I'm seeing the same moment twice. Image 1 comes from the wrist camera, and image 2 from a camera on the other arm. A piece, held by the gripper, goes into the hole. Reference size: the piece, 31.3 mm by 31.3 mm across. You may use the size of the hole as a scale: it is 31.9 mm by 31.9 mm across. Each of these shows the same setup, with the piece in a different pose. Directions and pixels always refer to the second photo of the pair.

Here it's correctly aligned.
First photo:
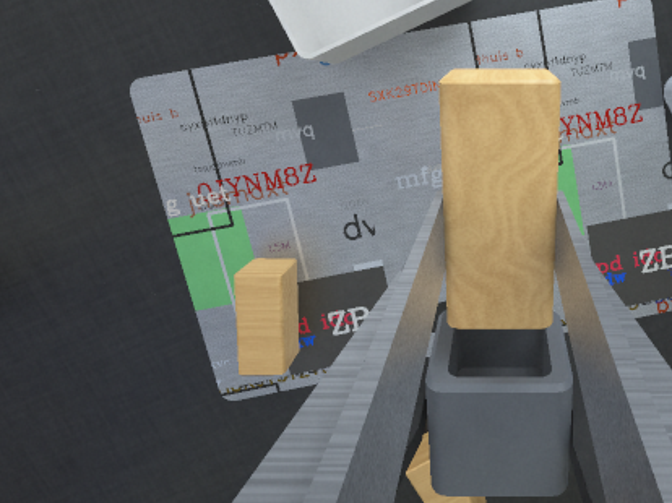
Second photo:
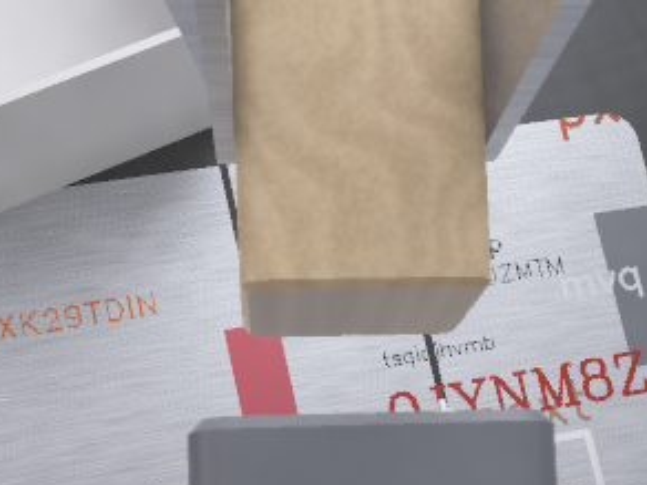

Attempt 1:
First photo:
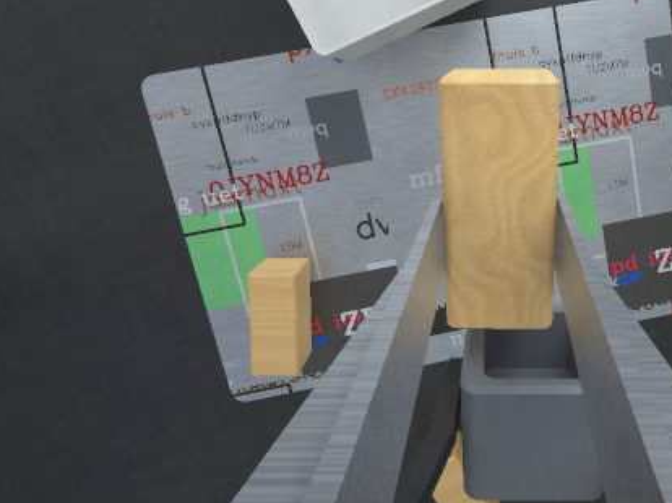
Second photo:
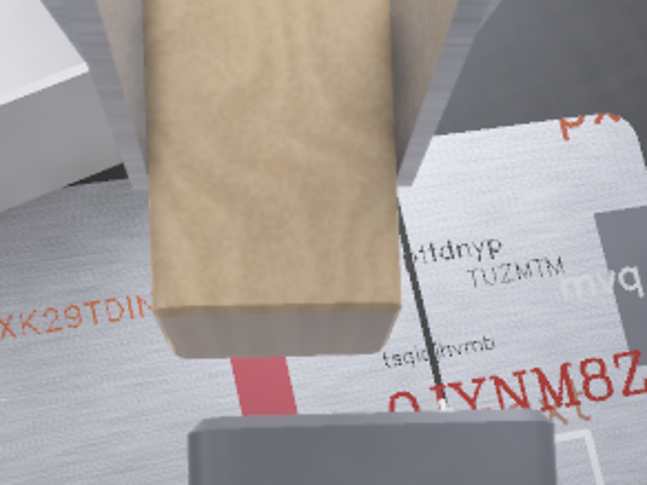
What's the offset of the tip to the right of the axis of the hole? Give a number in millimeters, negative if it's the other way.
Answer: -10.9
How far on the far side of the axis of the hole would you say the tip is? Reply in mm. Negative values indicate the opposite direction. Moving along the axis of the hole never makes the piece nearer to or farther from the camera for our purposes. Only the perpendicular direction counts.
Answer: +2.6
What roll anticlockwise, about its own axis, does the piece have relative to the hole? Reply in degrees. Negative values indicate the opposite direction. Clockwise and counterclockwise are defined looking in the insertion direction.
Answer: -1
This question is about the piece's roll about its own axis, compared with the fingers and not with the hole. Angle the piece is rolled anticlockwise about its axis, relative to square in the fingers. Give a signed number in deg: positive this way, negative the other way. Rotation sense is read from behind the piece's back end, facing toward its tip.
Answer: -1
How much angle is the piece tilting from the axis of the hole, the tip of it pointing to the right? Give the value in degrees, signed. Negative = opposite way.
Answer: 0

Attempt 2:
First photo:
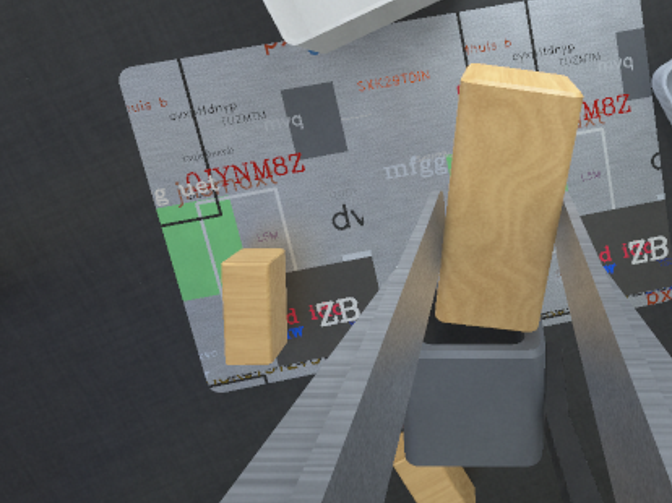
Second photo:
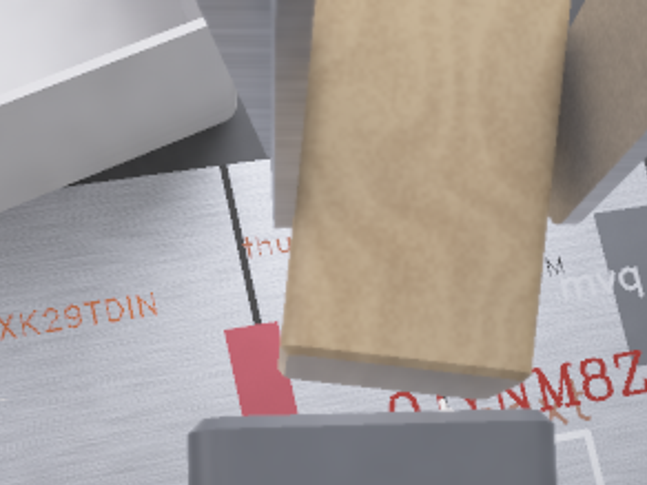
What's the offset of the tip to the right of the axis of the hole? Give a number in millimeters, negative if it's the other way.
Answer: +4.5
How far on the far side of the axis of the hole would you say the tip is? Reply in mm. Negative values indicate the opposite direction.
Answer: -0.7
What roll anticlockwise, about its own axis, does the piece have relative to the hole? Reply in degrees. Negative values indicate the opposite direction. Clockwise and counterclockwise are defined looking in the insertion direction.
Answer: 0
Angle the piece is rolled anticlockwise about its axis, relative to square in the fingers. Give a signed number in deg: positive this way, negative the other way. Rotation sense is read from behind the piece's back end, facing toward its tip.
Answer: 0
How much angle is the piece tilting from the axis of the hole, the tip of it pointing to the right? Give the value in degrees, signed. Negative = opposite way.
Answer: -8

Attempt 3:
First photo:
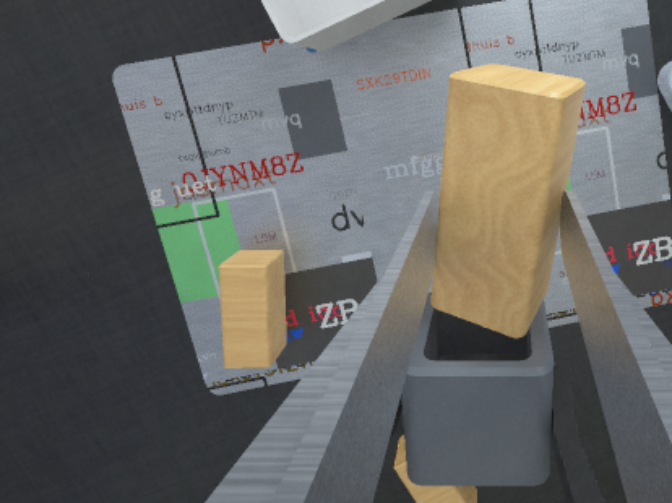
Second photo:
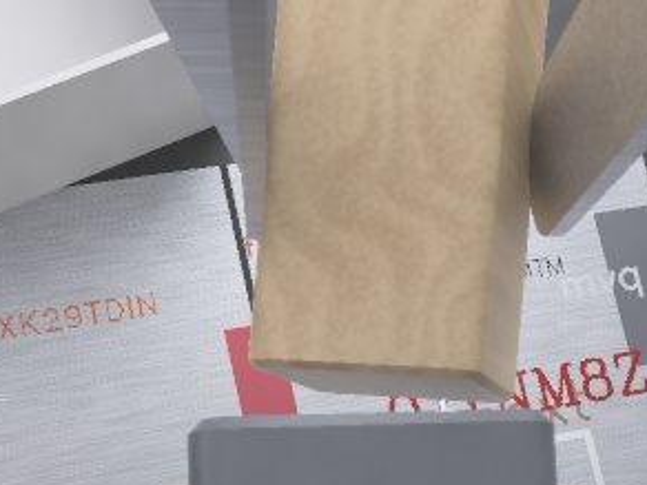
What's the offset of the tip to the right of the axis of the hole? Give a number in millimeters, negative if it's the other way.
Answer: +3.4
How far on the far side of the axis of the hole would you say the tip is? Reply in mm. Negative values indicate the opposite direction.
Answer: +6.0
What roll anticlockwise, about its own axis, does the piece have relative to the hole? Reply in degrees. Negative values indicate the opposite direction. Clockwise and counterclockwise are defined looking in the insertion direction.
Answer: -21
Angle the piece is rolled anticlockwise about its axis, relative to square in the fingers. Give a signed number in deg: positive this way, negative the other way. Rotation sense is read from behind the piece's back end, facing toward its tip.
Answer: -21
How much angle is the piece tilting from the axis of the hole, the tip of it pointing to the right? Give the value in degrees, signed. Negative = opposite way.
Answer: -7

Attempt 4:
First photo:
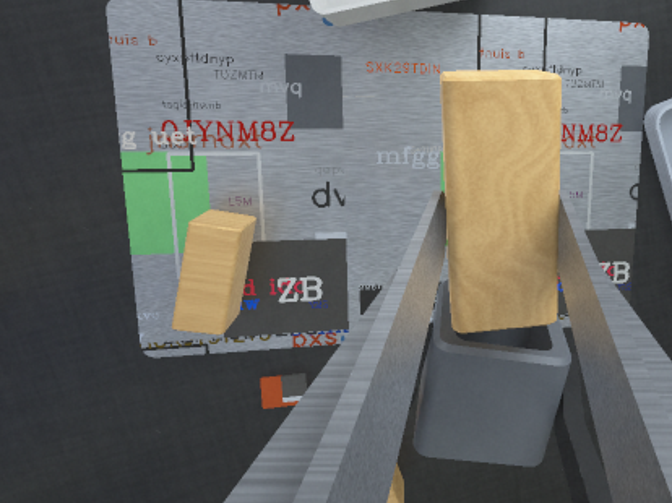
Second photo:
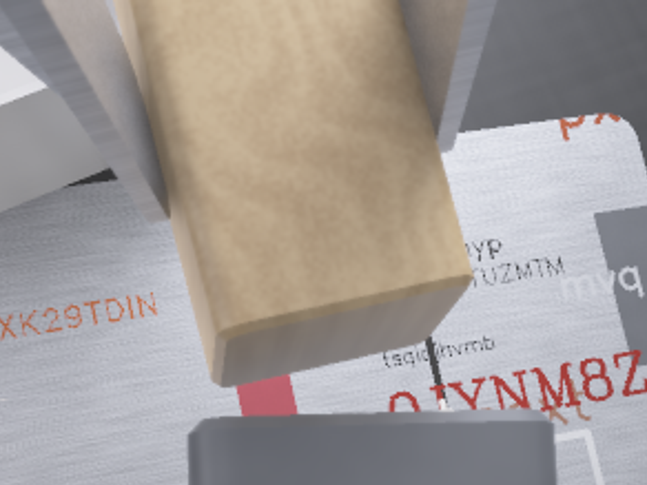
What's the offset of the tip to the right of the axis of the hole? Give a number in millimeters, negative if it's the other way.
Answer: -3.1
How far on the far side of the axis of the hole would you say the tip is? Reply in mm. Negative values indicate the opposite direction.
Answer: -9.0
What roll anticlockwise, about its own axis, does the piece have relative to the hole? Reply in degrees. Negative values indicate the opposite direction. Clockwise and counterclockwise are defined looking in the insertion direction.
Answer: +4
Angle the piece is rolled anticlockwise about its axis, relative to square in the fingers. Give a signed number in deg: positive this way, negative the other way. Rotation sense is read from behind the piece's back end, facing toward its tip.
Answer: +8
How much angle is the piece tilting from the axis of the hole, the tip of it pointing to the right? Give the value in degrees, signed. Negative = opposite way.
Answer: +13

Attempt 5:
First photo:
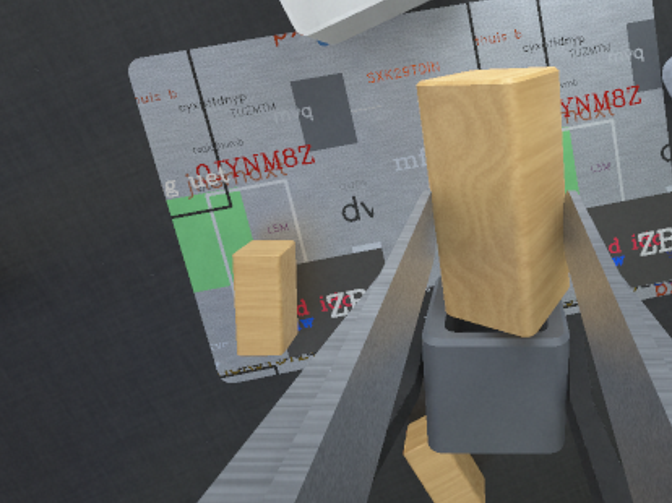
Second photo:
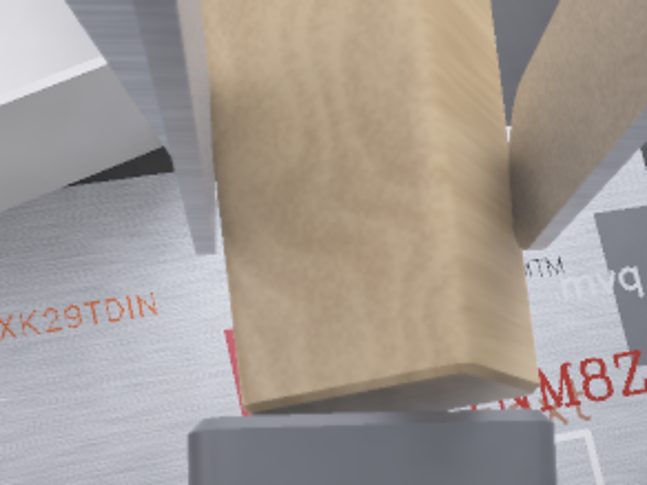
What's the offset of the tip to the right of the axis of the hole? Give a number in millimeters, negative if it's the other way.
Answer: +4.6
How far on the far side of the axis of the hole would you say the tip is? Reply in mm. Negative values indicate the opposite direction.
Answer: -3.5
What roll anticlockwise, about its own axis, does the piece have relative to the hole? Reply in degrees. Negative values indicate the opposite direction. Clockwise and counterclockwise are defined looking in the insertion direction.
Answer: -30
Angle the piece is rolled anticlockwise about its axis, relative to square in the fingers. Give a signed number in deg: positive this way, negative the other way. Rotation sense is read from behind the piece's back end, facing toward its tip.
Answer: -30
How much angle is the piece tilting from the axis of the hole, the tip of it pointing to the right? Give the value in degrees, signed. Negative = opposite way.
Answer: +5
